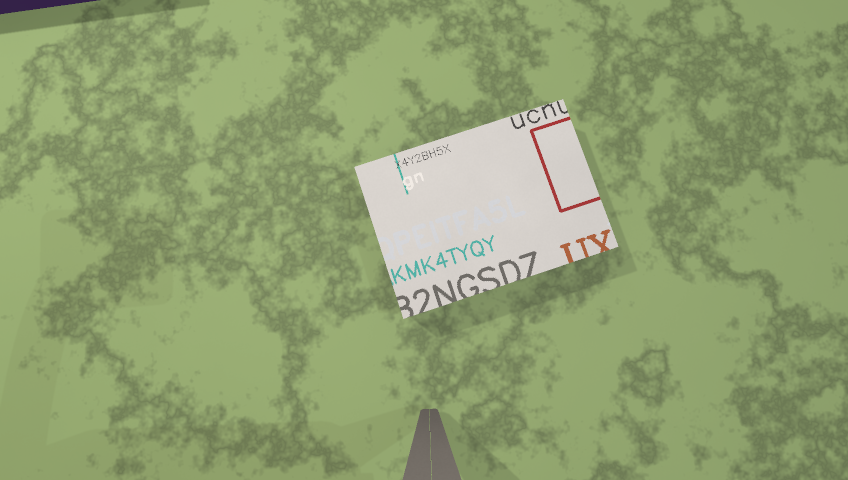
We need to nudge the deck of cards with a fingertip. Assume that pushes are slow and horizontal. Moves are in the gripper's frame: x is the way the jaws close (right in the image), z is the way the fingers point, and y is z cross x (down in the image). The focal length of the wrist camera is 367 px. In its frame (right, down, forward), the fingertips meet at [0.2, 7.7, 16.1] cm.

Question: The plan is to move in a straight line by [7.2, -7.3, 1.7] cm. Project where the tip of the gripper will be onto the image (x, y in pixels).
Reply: [580, 238]

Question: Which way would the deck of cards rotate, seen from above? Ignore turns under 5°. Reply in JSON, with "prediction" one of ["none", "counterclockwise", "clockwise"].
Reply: {"prediction": "counterclockwise"}

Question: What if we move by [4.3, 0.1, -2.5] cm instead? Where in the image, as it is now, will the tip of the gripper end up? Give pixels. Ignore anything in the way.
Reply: [546, 454]

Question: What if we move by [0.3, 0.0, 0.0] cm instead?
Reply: [436, 414]
